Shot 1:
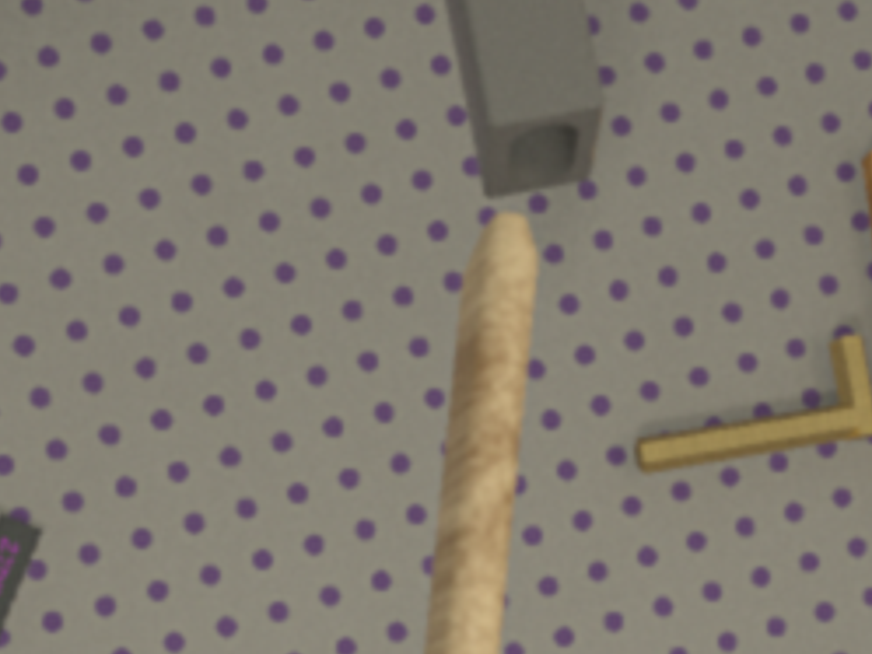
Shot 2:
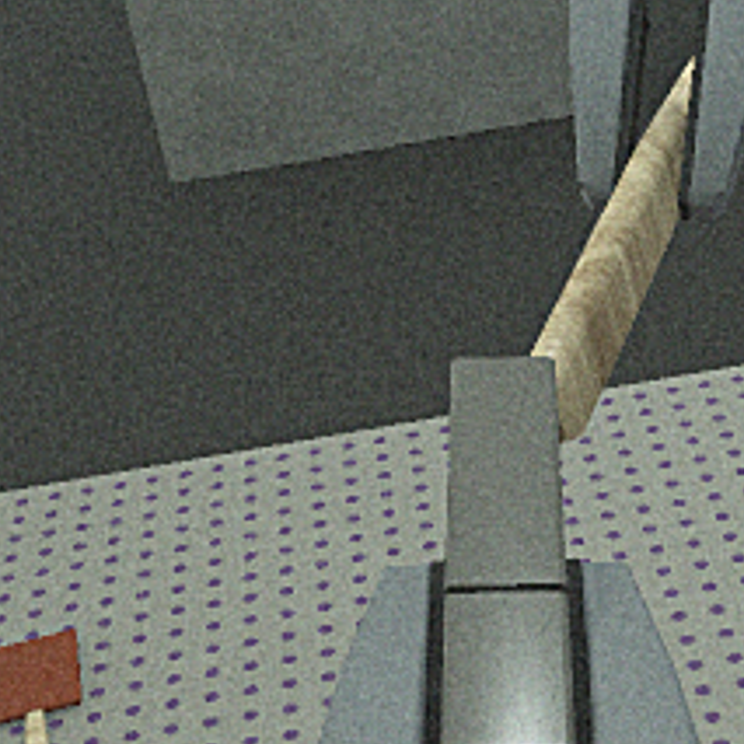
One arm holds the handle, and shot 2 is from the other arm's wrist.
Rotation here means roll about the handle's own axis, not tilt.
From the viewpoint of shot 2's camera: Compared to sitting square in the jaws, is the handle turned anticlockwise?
Yes
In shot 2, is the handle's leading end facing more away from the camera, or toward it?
Toward
